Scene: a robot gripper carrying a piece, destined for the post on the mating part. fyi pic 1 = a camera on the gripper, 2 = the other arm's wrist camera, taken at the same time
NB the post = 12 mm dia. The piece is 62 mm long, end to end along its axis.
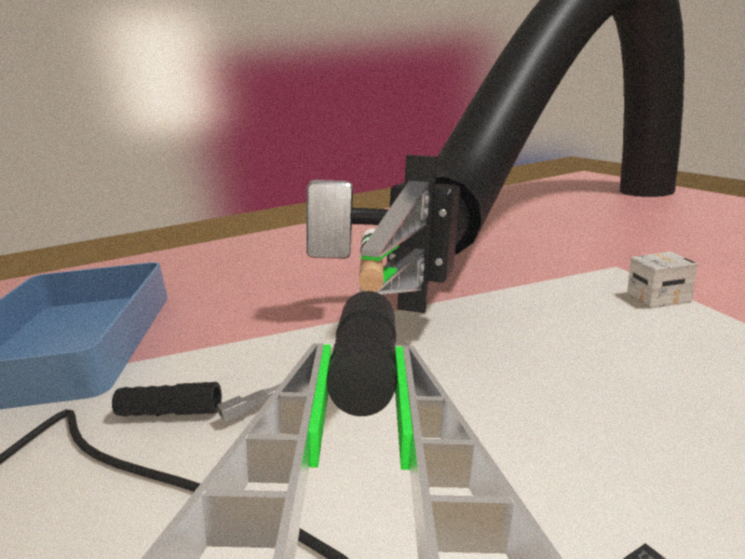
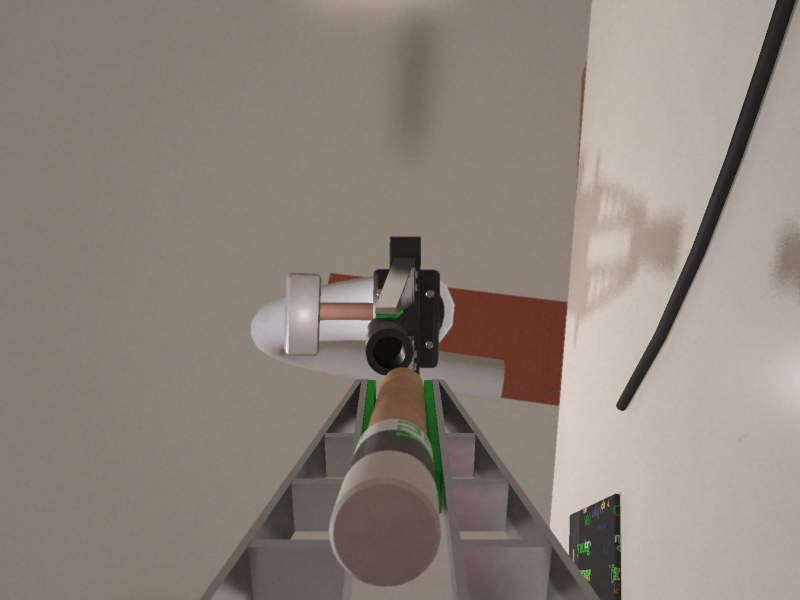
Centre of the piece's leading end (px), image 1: (368, 316)
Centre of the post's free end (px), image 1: (371, 280)
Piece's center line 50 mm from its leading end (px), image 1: (362, 367)
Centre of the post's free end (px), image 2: (402, 388)
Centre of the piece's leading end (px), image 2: (389, 352)
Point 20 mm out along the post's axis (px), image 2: (404, 375)
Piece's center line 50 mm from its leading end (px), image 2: (384, 335)
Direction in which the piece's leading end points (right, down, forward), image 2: [0.06, 0.07, -1.00]
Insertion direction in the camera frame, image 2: [-0.03, 0.05, -1.00]
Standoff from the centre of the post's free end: 65.4 mm
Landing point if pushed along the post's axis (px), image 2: (378, 386)
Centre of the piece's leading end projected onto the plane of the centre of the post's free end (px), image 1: (370, 266)
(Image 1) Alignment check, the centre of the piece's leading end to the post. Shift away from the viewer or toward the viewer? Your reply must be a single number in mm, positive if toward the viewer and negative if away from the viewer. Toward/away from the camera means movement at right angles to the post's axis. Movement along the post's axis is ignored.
-6.8
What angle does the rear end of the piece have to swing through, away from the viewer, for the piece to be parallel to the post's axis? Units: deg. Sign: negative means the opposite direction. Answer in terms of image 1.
5
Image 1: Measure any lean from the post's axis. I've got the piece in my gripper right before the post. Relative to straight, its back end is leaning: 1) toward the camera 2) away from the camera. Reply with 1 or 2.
1
